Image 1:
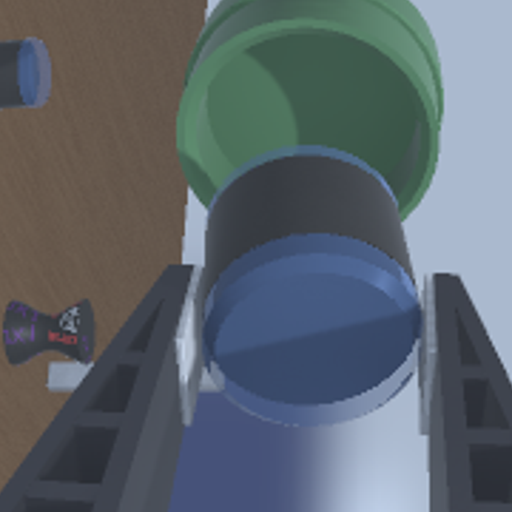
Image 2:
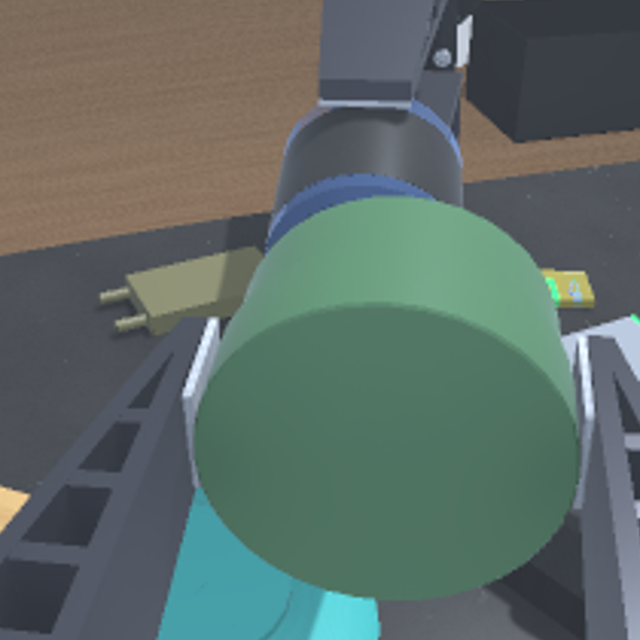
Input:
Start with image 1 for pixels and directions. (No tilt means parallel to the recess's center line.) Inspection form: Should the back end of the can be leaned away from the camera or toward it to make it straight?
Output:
The back end should be leaned 2° toward the camera.
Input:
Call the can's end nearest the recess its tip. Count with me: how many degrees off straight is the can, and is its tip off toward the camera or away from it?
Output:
2 degrees, toward the camera.
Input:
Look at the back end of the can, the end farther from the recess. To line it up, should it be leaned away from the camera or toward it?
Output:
Toward it
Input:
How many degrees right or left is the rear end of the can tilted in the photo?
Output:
7° right.
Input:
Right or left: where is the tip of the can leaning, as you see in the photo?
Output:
left
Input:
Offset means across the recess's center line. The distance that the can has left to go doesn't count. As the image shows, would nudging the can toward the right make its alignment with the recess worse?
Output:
Yes
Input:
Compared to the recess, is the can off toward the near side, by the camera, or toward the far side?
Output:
Toward the far side, 7 mm.
